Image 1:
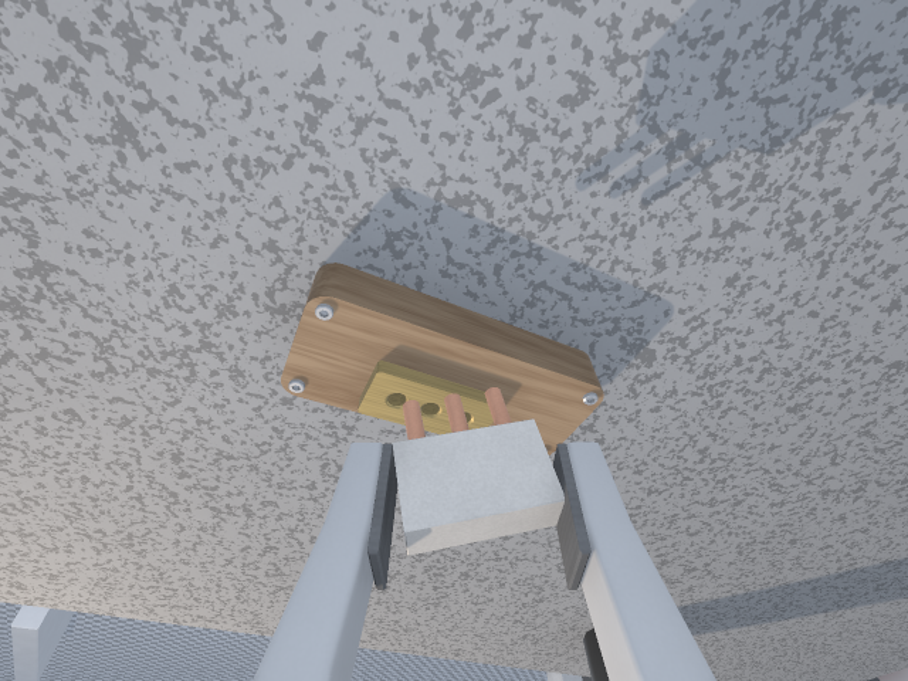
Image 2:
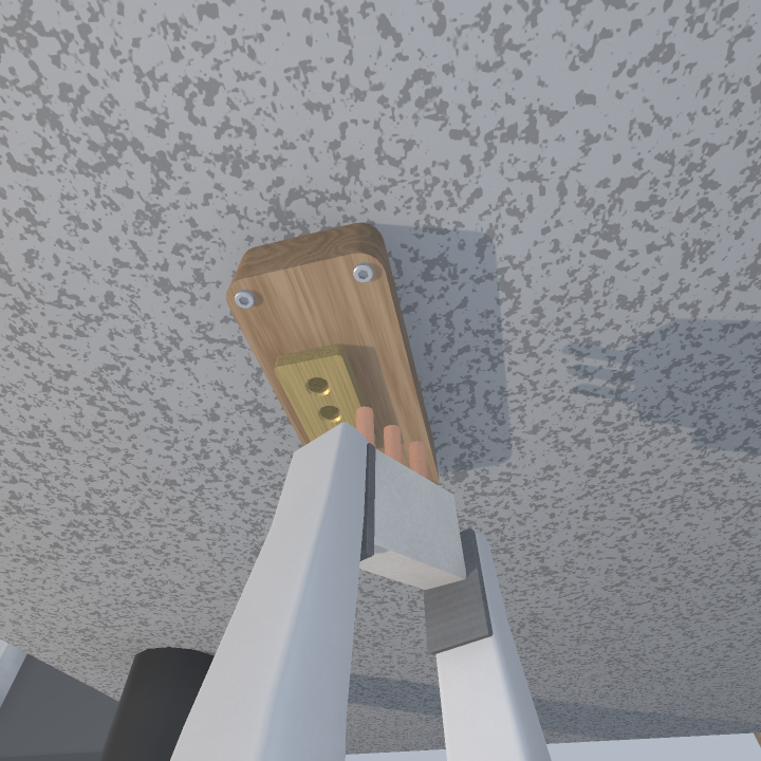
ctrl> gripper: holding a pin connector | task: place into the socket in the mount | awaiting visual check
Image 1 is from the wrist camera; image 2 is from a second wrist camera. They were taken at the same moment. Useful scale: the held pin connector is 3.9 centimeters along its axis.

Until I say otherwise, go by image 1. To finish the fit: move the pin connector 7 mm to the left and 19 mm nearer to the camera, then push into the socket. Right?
No. That move goes the wrong way. Swing the pin connector's back end 9° to the left and 4° nearer to the camera, pivoting on its leading end. Turn it 26° clockwise, as seen from its back end. Move the pin connector 7 mm to the left and 19 mm further from the camera. Then guide it straight in.
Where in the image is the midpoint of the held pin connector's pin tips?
(452,398)
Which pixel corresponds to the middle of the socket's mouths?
(430,410)
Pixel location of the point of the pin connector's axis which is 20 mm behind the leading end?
(467,458)
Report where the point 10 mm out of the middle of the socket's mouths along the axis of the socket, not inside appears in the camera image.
(430,434)
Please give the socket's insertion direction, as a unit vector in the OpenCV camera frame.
[-0.05, -0.64, 0.77]
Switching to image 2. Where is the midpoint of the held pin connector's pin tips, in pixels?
(391,429)
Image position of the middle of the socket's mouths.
(330,414)
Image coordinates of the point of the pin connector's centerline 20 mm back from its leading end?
(396,494)
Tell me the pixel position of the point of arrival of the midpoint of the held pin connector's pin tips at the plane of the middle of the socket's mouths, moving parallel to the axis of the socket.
(390,398)
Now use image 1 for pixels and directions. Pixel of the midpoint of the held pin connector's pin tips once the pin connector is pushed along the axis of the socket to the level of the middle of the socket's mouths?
(450,368)
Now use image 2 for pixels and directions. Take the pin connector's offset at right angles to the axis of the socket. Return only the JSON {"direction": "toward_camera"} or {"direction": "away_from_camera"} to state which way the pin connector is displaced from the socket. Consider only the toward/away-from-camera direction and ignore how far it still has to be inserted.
{"direction": "toward_camera"}
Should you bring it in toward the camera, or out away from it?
Out away from it
